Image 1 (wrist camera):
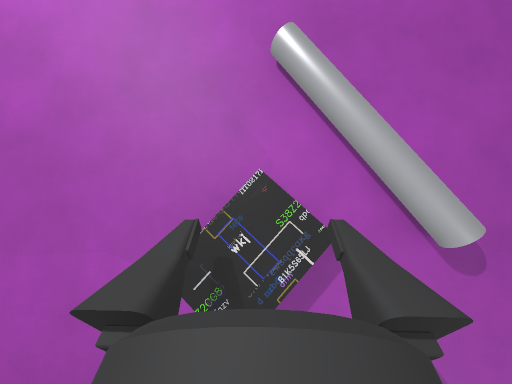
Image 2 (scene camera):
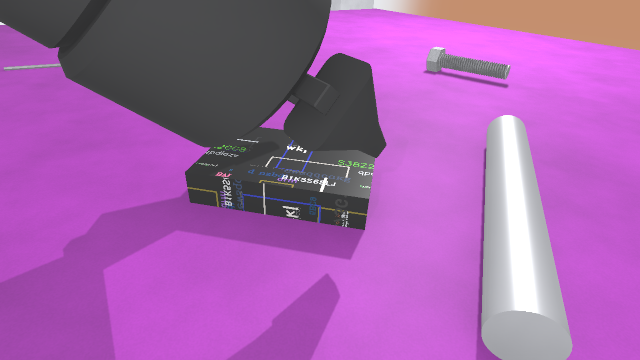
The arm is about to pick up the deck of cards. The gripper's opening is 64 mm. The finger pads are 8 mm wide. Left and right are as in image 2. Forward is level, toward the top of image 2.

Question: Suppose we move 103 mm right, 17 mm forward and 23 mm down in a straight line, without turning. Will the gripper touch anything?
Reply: Yes
